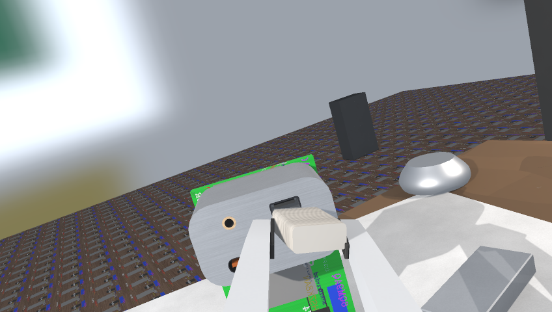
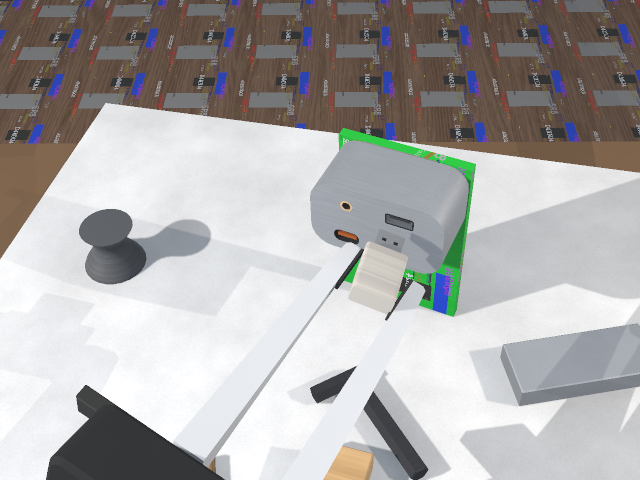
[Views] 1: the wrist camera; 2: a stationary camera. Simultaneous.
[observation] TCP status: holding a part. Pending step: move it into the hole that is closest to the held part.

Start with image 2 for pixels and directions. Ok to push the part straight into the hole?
No. Swing the part's tail end 9° to the left and 7° away from the viewer, pivoting on its leading end. Roll it 16° anticlockwise, as seen from its tail end. Then guide it straight in.
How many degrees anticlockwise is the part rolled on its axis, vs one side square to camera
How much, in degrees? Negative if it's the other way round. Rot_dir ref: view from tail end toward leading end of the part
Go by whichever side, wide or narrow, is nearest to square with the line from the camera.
-6
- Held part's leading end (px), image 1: x=287, y=213
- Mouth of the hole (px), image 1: x=285, y=206
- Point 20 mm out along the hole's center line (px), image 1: x=290, y=221
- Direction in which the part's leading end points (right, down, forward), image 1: [-0.23, -0.06, 0.97]
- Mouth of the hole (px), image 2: x=399, y=222
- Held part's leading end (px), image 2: x=391, y=236
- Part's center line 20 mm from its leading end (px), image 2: x=381, y=267
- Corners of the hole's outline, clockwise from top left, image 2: x=386, y=214, x=412, y=222, x=411, y=230, x=386, y=222
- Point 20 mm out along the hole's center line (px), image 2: x=382, y=251
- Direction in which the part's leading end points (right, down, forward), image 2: [0.26, -0.65, 0.71]
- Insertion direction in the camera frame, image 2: [0.43, -0.66, 0.62]
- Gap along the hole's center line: 9.9 mm
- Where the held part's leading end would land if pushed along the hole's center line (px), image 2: x=399, y=222
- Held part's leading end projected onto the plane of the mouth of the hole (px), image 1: x=285, y=206
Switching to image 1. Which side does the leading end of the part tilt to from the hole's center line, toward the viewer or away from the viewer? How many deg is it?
3° away
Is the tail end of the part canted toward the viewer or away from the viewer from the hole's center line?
Toward
